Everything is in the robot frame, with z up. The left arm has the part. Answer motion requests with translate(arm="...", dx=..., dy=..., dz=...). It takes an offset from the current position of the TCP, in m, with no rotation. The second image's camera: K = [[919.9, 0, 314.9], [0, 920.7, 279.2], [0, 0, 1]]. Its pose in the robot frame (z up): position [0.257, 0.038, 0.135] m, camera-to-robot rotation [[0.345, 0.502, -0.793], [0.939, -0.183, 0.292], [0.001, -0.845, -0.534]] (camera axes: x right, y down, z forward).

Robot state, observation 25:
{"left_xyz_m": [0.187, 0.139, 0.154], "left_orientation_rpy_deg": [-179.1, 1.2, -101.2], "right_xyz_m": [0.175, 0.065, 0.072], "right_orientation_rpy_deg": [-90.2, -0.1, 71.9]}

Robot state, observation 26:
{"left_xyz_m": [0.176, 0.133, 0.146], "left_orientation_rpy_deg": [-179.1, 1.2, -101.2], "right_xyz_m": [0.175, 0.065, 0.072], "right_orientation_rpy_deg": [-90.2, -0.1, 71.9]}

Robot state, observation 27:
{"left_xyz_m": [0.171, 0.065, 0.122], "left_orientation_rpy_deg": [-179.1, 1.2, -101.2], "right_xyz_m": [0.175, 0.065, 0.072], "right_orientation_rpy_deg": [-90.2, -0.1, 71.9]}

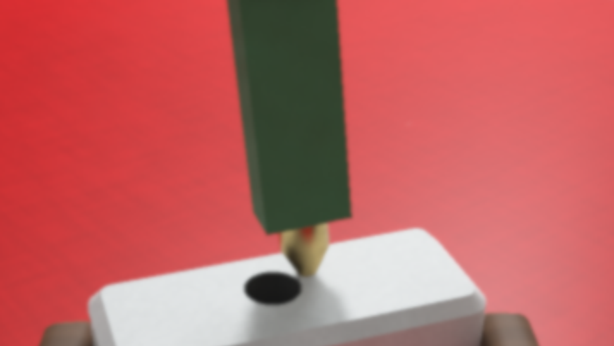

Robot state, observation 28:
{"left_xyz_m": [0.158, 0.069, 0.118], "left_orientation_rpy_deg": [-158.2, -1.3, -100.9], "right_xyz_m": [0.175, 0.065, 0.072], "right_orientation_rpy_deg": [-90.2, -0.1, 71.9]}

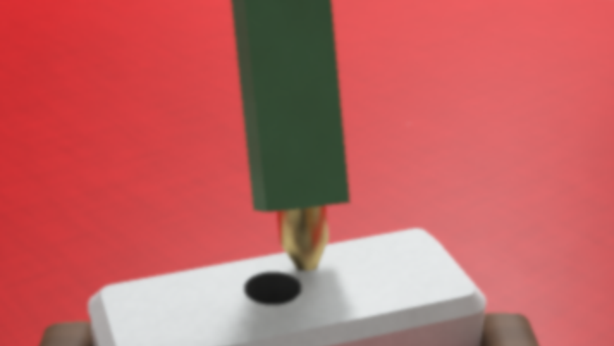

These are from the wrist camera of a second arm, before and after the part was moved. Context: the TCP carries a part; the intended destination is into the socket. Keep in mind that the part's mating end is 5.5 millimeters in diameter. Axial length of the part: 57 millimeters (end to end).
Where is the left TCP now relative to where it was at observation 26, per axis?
[-0.018, -0.064, -0.028]
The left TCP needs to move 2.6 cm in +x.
translate(arm="left", dx=0.026, dy=0.000, dz=0.000)
